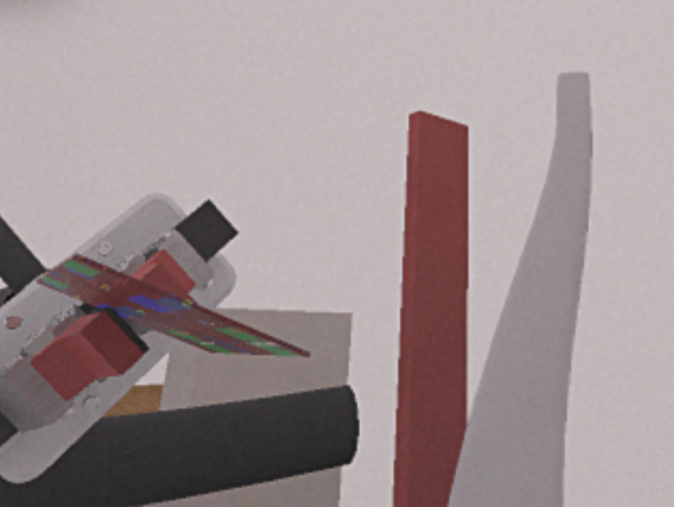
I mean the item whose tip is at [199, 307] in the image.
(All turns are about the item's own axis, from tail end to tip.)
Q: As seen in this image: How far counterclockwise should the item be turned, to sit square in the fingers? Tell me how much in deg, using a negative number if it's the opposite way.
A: -21
